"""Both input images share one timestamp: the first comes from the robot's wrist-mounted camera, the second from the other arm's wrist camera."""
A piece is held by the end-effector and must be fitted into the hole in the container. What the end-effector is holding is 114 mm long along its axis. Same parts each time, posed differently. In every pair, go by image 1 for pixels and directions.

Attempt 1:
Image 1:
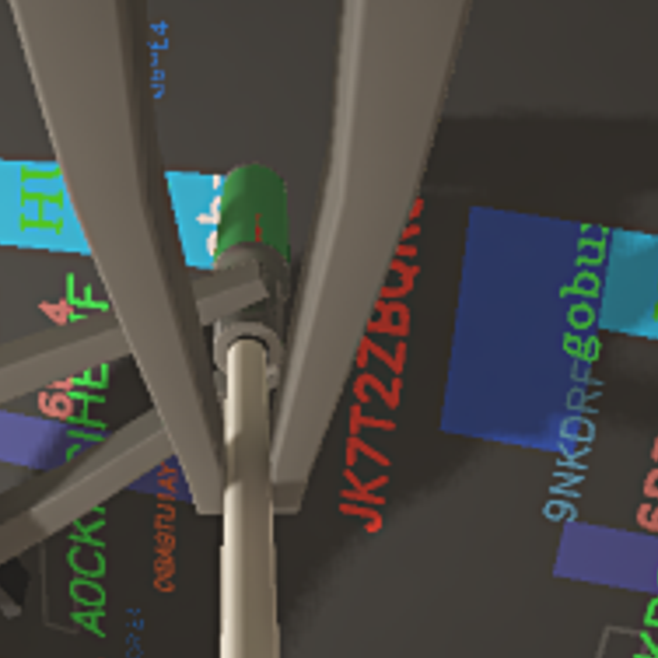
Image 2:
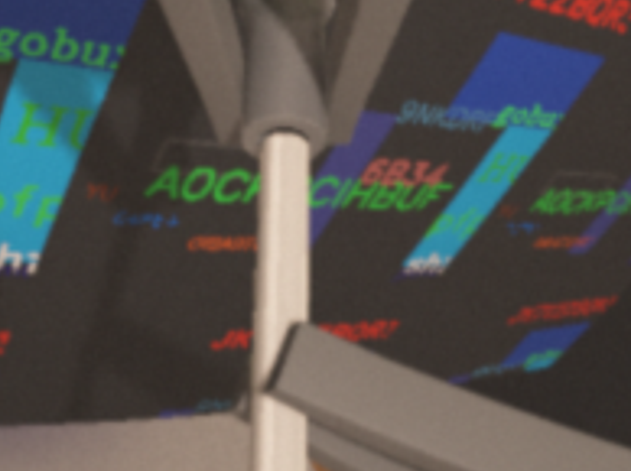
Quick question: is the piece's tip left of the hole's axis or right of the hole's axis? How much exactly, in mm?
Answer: 0 mm
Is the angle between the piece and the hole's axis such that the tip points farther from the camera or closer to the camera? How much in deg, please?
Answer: 0.1° farther
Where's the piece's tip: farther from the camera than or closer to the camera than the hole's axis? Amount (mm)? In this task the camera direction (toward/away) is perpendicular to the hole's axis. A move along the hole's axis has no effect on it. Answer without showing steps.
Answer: 0 mm
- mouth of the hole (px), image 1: (248,353)
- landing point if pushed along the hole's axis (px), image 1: (246,352)

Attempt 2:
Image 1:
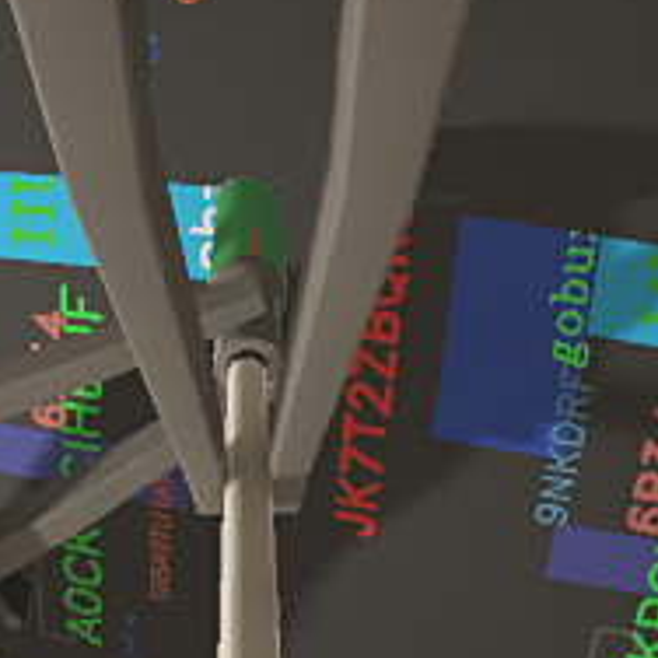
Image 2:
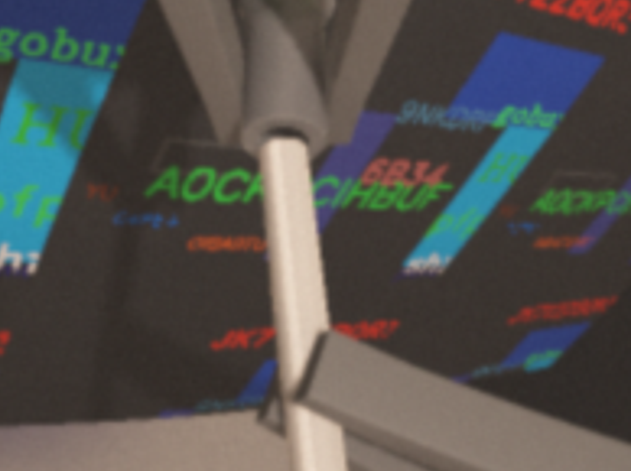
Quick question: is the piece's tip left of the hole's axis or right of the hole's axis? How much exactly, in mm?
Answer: 0 mm
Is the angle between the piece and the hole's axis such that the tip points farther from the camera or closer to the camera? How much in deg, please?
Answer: 6.9° farther
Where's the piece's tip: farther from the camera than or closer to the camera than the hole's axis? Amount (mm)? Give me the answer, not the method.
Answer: 0 mm
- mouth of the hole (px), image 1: (248,368)
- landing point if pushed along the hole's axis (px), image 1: (246,369)

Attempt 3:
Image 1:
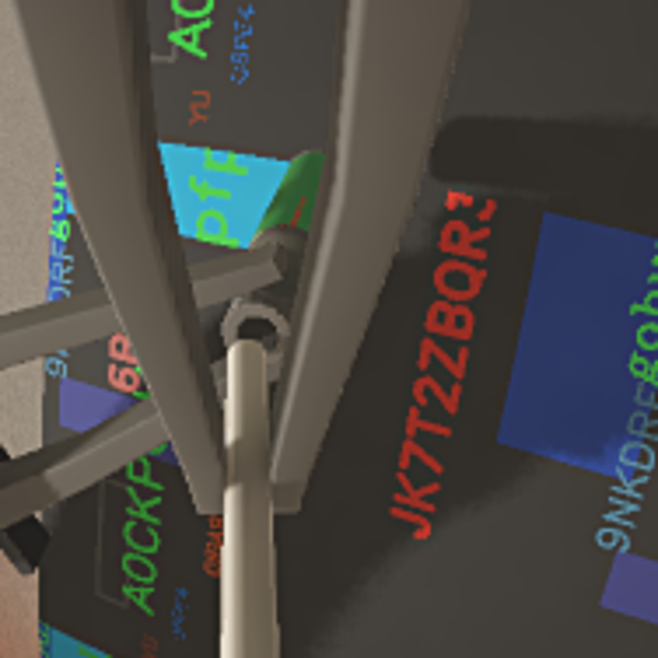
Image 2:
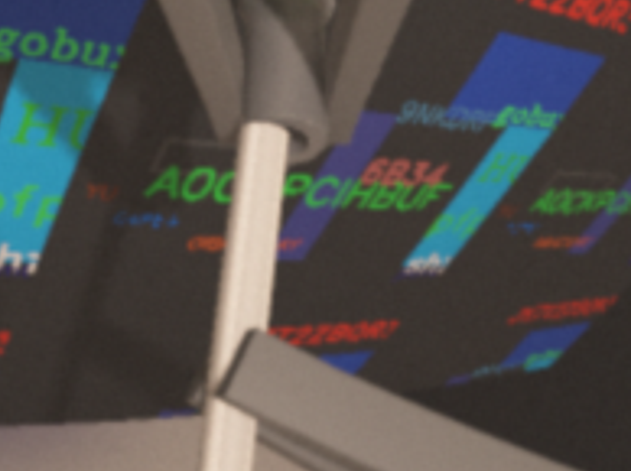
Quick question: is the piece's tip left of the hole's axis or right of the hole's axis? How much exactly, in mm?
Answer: 0 mm
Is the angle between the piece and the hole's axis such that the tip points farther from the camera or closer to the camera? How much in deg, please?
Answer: 4.0° farther
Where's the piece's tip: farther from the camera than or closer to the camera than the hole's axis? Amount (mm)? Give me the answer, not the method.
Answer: 6 mm farther
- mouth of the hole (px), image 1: (256,335)
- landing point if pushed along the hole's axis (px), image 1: (247,353)

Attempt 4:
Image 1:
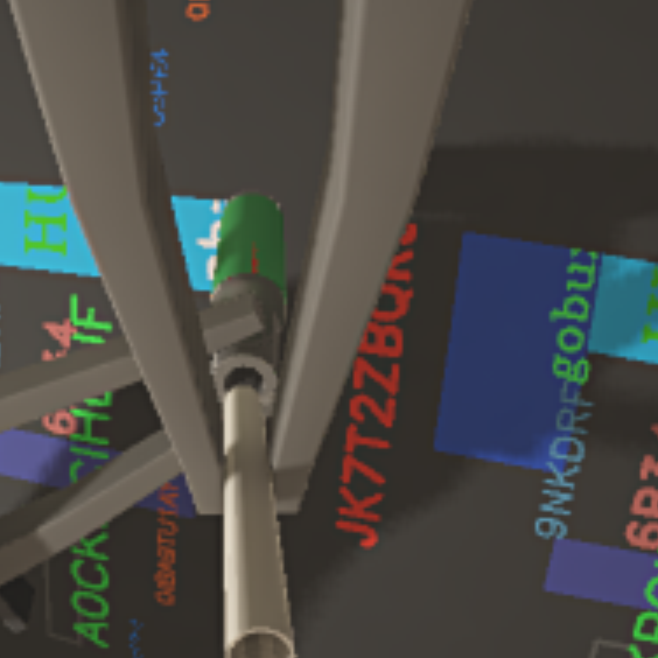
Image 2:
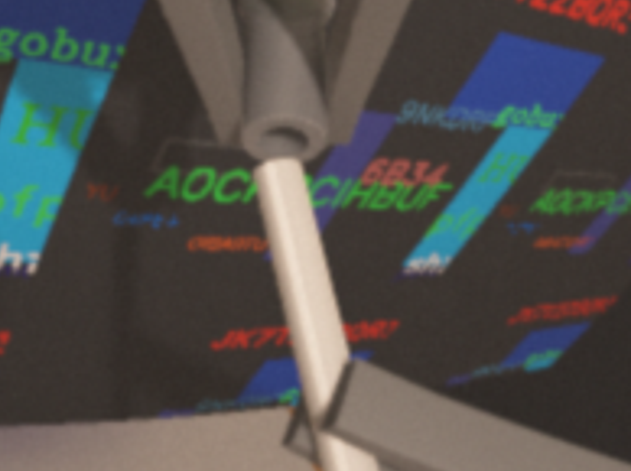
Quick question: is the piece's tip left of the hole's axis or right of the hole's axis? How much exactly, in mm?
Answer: 0 mm
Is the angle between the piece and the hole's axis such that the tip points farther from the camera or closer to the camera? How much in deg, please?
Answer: 16.4° farther
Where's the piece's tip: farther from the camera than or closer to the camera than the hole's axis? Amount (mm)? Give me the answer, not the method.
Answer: 1 mm farther
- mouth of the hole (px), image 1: (244,384)
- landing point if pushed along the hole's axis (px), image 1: (243,388)

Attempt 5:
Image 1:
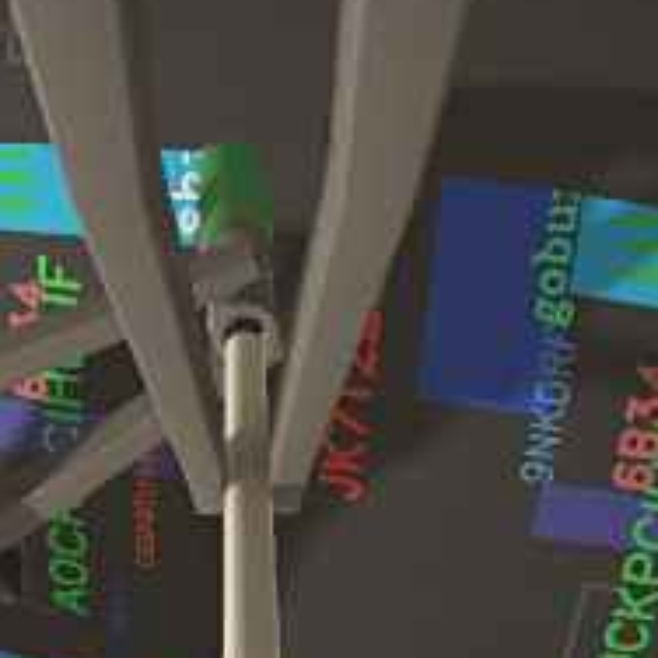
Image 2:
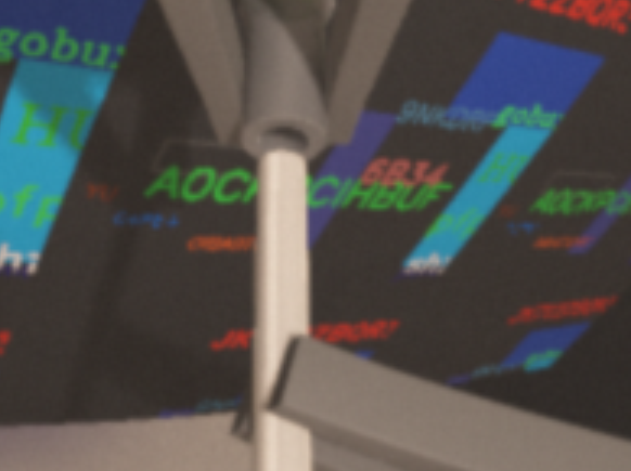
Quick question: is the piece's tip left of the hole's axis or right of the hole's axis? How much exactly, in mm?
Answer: 0 mm
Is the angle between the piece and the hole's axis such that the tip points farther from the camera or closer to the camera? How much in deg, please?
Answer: 0.2° closer
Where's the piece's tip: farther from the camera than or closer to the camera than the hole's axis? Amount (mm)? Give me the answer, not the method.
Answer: 0 mm
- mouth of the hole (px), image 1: (244,334)
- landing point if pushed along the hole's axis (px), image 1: (244,336)
